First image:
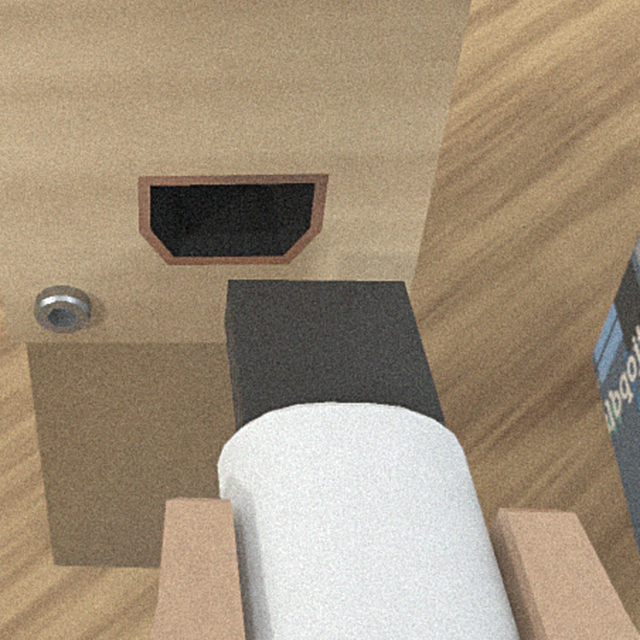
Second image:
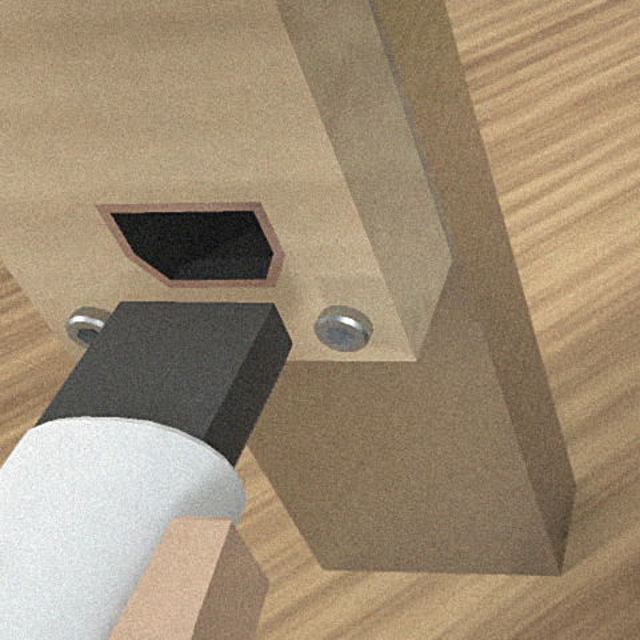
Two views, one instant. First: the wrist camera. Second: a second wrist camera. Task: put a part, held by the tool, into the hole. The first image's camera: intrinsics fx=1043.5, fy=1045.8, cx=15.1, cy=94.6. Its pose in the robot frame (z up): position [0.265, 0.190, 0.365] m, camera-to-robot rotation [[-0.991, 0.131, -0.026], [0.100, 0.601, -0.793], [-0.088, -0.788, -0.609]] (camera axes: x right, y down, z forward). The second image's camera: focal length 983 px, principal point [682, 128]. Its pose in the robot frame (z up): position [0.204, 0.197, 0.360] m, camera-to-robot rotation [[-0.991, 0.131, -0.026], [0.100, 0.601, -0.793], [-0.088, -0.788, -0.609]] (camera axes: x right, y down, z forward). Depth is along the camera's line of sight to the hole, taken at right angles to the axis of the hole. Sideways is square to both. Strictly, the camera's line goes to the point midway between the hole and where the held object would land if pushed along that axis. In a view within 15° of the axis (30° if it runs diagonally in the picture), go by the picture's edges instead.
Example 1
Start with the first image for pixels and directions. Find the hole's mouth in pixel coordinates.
[230, 221]
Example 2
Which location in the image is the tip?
[309, 313]
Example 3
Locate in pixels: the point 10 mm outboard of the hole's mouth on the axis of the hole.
[241, 313]
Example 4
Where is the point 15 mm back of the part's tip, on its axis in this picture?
[343, 490]
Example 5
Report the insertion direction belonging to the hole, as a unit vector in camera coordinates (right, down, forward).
[0.07, -0.61, 0.79]
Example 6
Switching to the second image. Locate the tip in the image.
[216, 333]
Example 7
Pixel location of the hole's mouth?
[200, 246]
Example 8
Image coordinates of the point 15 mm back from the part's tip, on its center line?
[121, 499]
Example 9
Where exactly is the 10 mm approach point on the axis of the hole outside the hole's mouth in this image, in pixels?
[144, 333]
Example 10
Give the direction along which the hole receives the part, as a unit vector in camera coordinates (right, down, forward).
[0.07, -0.61, 0.79]
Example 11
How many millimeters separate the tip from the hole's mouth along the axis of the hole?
9.0 mm
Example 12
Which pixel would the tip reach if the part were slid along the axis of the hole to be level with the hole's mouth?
[260, 255]
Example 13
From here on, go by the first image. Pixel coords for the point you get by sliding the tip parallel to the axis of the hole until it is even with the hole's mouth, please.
[293, 230]
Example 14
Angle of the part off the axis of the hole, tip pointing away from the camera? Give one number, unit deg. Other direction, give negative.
0
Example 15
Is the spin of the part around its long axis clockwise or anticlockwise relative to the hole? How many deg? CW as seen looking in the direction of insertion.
1° clockwise
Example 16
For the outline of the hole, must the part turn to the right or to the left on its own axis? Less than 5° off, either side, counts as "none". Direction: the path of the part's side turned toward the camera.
none
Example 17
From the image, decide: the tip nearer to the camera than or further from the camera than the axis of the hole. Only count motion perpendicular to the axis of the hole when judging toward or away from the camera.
Further
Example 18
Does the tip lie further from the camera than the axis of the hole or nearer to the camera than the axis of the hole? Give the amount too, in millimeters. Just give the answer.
2.0 mm further
